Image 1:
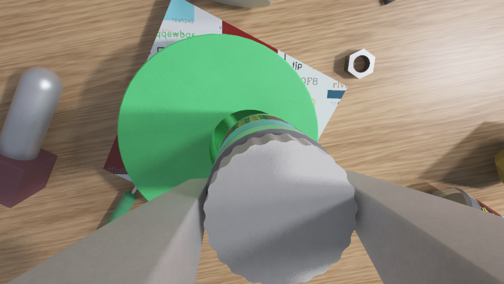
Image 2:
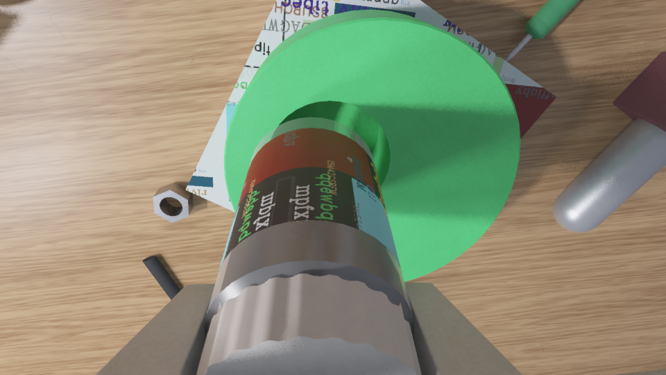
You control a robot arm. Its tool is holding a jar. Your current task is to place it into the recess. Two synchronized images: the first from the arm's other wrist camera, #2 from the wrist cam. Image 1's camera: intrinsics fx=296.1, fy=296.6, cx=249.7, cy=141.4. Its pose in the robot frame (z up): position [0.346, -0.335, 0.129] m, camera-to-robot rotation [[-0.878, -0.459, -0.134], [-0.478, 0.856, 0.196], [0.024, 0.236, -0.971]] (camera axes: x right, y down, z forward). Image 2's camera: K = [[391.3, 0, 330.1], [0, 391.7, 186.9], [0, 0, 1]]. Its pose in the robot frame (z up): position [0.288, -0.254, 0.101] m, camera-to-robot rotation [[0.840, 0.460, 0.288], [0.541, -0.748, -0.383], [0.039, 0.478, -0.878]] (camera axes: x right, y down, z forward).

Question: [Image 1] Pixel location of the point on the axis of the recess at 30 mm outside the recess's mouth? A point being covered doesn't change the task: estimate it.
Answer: x=251, y=167
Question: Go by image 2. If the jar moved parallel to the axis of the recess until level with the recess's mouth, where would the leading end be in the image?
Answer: x=312, y=161
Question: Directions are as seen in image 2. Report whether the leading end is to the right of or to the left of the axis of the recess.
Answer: left
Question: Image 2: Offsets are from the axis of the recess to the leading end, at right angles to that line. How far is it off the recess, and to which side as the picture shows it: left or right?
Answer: 5.7 mm to the left
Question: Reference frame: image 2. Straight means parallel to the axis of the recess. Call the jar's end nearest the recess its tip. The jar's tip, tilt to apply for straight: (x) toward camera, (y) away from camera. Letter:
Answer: y
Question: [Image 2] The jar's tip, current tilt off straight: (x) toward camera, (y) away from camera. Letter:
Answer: x
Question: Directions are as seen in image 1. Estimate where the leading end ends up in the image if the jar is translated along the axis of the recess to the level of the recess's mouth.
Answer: x=260, y=149
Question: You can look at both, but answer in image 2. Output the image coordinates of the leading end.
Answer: x=312, y=172
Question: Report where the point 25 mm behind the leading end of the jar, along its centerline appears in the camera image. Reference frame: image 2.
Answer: x=312, y=218
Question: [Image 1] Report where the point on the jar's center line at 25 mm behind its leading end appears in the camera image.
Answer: x=264, y=165
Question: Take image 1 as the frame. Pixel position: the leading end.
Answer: x=261, y=153
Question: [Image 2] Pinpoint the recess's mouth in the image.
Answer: x=329, y=161
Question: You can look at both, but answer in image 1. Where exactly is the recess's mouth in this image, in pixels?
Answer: x=249, y=149
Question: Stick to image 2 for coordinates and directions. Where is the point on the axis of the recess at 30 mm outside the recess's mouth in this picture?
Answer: x=332, y=205
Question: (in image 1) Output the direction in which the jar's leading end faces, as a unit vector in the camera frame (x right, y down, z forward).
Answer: [-0.03, -0.16, 0.99]
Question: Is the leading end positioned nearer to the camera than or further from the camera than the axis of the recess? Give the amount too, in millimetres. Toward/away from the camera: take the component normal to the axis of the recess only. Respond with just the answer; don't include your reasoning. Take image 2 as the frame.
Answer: 0.2 mm nearer
